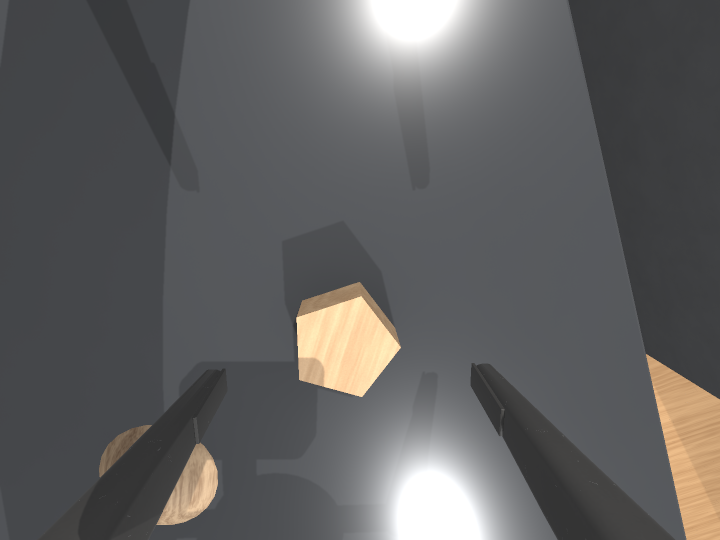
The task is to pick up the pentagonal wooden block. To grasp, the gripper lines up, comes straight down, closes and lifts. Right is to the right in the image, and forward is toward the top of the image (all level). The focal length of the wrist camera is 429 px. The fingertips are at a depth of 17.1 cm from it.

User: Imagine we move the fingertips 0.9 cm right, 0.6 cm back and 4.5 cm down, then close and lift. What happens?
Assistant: It's held firmly, and lifts cleanly.

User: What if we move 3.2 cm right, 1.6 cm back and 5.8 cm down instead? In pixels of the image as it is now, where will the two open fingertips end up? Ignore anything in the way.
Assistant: (318, 354) and (497, 350)

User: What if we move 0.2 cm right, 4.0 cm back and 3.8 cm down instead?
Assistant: (257, 415) and (449, 410)

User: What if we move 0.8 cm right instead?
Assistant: (246, 379) and (490, 373)

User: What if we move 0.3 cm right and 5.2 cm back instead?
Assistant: (241, 491) and (469, 484)
